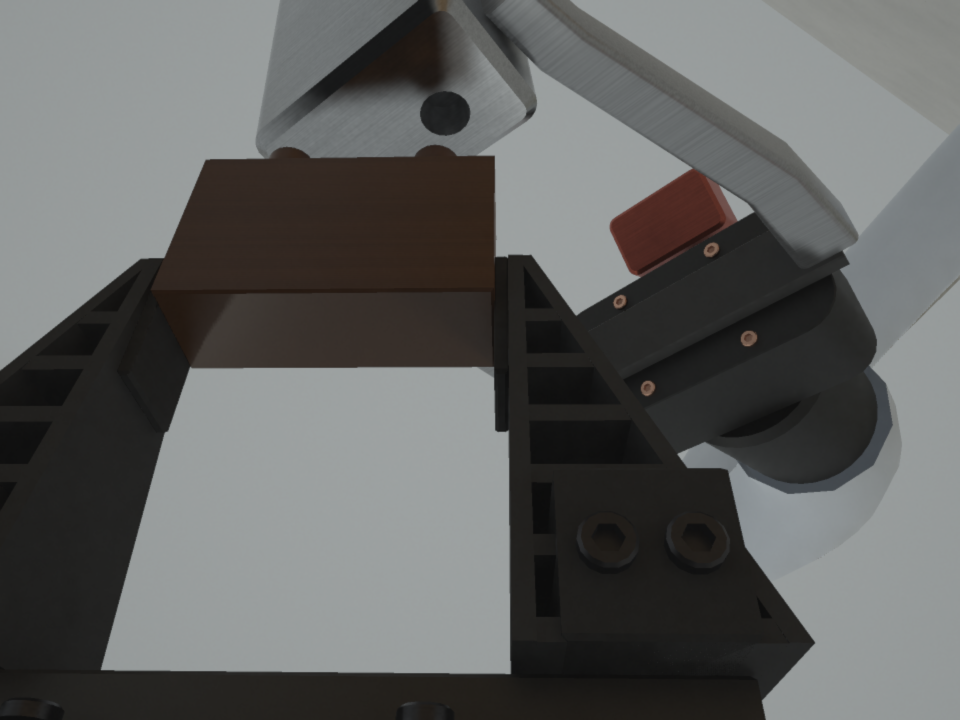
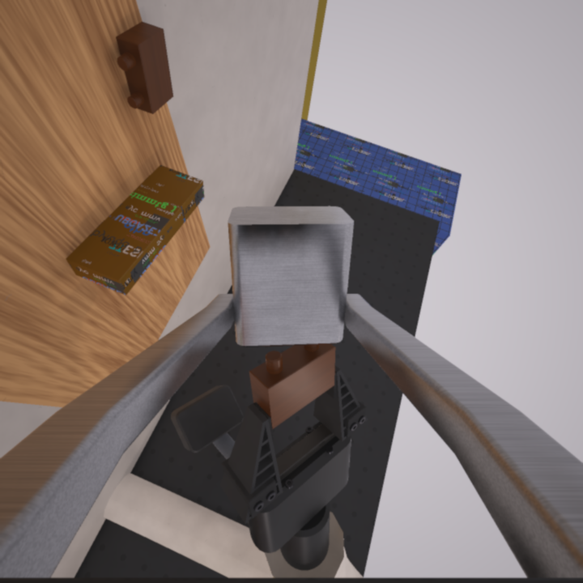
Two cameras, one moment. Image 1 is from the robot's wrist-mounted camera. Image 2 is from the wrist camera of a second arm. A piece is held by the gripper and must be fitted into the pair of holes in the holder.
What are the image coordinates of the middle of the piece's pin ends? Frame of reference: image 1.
x=364, y=163
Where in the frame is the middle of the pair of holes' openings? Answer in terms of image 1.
x=393, y=151
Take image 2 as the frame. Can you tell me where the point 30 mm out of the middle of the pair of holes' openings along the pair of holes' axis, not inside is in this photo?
x=293, y=382
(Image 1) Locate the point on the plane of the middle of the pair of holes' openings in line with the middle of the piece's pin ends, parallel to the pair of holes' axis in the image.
x=365, y=124
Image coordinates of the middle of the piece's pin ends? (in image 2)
x=293, y=344
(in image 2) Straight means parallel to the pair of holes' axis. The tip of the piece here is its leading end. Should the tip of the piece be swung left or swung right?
It should be swung right.
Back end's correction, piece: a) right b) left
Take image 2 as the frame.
b
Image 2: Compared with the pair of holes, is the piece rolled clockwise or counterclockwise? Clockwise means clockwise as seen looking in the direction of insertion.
Clockwise
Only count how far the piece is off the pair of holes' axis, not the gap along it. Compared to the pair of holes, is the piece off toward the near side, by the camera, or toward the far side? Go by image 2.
Toward the far side, 7.6 mm.
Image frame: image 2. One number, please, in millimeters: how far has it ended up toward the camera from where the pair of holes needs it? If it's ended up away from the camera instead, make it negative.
-7.6 mm
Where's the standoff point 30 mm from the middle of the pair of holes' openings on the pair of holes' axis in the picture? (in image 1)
x=395, y=263
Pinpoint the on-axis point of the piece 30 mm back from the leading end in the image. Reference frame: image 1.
x=340, y=287
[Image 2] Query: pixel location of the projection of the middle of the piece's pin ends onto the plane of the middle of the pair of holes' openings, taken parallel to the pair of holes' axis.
x=293, y=324
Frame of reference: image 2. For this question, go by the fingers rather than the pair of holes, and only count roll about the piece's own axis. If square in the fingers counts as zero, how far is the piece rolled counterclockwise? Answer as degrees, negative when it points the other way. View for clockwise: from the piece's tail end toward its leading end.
0
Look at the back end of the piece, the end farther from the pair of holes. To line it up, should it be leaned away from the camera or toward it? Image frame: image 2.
Toward it
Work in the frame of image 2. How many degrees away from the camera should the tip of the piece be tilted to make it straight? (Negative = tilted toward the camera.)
5°
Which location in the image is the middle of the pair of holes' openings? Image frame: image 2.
x=294, y=333
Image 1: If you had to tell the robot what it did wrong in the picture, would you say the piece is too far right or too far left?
I'd say it's too far left.
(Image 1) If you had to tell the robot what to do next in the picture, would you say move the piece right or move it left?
I'd say move it right.
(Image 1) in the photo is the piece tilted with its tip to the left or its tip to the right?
right
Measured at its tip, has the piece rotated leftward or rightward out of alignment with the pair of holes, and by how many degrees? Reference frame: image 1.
Rightward, 6°
